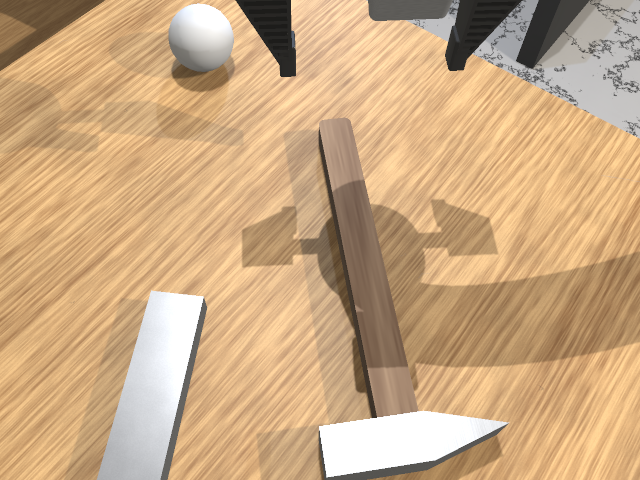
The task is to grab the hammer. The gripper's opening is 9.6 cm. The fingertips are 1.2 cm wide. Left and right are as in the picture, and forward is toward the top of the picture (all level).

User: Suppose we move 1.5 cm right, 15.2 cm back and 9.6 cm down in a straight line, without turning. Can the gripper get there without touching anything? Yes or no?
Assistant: Yes
